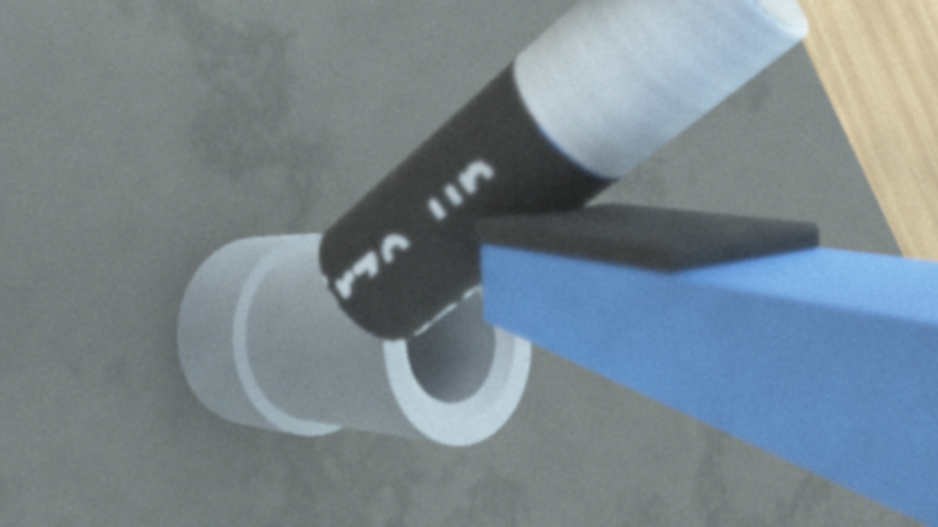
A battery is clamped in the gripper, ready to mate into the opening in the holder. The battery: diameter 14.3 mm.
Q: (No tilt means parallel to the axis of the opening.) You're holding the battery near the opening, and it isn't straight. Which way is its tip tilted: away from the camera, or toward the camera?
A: toward

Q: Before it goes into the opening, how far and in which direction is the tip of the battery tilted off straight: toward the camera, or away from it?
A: 6° toward the camera

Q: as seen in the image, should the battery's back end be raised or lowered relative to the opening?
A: it should be lowered.

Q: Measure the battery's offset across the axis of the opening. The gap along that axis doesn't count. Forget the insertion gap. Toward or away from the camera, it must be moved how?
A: Away from the camera

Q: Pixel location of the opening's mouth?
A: (461, 341)

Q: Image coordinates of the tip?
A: (370, 281)

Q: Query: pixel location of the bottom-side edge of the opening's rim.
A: (461, 404)

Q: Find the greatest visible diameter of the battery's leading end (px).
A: 138

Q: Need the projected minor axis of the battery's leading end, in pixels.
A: 82

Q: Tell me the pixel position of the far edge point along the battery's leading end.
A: (418, 287)

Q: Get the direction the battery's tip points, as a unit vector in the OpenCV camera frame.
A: [-0.59, 0.62, 0.51]

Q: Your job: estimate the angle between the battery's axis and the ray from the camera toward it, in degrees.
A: 53

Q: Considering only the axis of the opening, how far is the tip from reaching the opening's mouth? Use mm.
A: 10 mm

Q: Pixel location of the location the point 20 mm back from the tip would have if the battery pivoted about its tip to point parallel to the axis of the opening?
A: (507, 281)

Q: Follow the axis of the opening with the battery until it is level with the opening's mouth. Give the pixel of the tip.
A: (316, 282)
